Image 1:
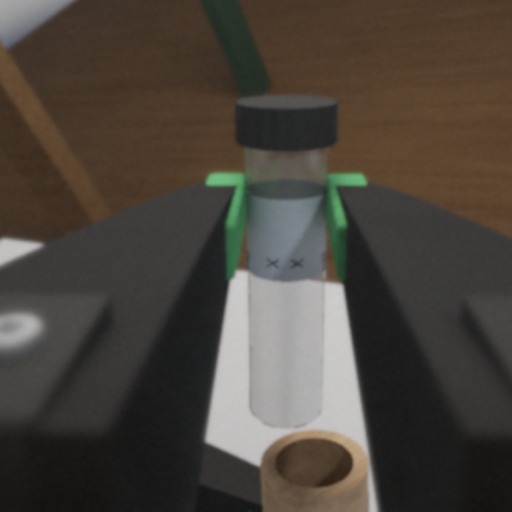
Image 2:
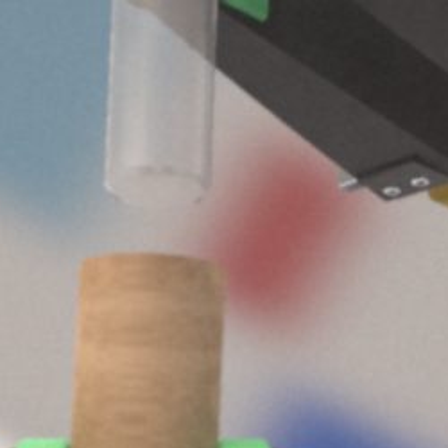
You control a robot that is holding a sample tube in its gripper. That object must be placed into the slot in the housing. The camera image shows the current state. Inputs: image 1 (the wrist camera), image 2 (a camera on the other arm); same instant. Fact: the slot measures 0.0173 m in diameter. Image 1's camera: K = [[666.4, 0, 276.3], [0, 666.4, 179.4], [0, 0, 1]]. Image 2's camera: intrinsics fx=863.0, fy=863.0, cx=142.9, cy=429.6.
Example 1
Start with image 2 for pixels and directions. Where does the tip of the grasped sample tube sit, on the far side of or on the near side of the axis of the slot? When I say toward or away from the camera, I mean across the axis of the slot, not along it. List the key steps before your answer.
Image 2: tip at (157, 192), slot at (152, 270)
Image 1: tip at (286, 408), slot at (314, 461)
Let g be the gap along the axis, d the offset away from image 2's camera, and s the offset to the right in image 2
s ≈ 0.2 mm
In image 2 it looks 11.9 mm out along the axis: 0.98 g - 0.22 d = 11.9
In image 1 it looks -5.8 mm across the axis (right is positive): 0.81 d - 0.59 s = -5.8
Solving: g = 10.6 mm, d = -7.0 mm
Final answer: near side

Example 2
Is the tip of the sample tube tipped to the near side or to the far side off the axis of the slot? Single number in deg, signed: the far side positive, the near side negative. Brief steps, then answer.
Tip at (157, 192)
20 mm back along its center line: (162, 67)
If it were straight, that would be at (163, 64)
The difference has a component of 2.9 px to the far side
At about 2.96 px/mm, that's 2.9 / 2.96 = 1.0 mm
Its rear end leans asin(1.0 / 20) = 3° that way, so its tip points to the near side
Final answer: -3
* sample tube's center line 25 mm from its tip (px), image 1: (286, 305)
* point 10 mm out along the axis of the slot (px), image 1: (312, 420)
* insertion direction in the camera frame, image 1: [0.05, 0.97, 0.22]
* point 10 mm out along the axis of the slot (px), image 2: (155, 209)
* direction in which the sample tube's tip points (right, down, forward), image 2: [-0.04, 1.00, -0.09]
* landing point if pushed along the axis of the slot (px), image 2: (154, 260)
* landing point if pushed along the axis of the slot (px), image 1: (288, 450)

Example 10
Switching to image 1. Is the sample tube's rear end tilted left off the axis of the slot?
no

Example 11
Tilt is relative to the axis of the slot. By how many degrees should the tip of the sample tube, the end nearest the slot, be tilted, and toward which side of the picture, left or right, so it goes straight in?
3° to the right
